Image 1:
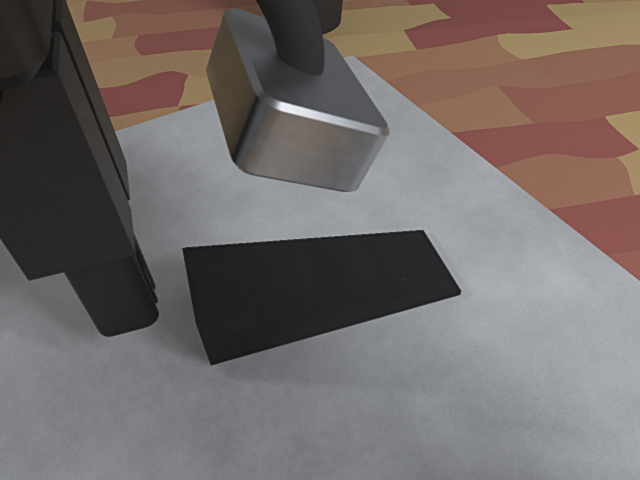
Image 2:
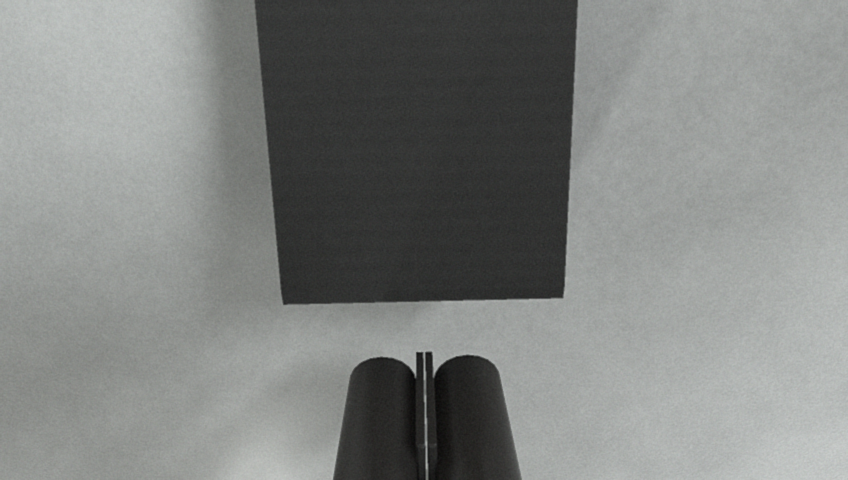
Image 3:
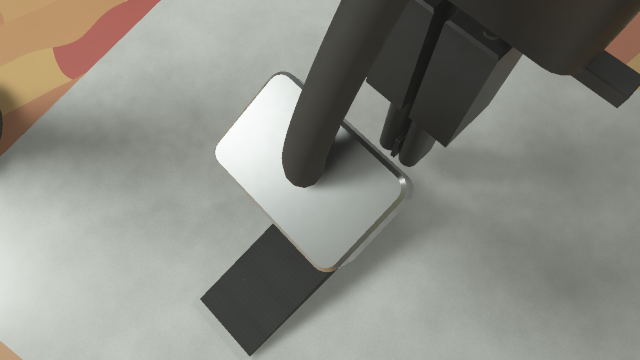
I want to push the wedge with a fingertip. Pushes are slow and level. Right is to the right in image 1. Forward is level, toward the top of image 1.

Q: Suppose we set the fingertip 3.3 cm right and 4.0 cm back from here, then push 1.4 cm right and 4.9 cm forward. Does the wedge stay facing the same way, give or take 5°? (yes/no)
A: no
